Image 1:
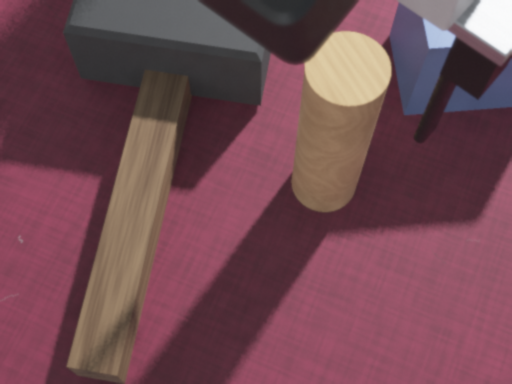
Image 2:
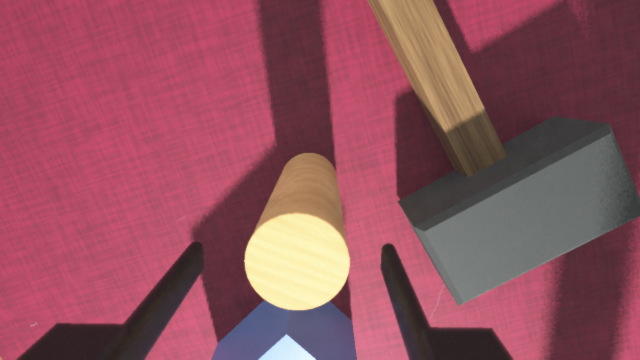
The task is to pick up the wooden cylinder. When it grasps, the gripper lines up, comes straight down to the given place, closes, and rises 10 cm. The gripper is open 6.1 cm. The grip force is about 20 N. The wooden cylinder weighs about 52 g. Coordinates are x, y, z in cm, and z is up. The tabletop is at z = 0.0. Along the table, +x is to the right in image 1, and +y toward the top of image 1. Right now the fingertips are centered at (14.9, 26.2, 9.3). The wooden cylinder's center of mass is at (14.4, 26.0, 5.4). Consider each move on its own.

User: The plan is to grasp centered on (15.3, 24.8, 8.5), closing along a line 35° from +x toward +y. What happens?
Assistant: It slips out as the fingers close.

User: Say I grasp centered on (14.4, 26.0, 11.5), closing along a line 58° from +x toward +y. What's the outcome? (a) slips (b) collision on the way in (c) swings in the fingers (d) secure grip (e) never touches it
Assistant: e

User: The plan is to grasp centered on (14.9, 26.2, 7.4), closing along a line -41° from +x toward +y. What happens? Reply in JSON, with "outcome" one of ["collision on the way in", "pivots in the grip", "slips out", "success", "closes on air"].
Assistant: {"outcome": "success"}

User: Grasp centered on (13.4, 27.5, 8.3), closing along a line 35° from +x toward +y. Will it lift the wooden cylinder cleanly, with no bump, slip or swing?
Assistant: No.

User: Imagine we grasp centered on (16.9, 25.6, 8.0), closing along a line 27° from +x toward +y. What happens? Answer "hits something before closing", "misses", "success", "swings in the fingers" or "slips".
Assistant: hits something before closing

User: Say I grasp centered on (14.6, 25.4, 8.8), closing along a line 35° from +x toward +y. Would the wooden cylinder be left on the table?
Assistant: No.
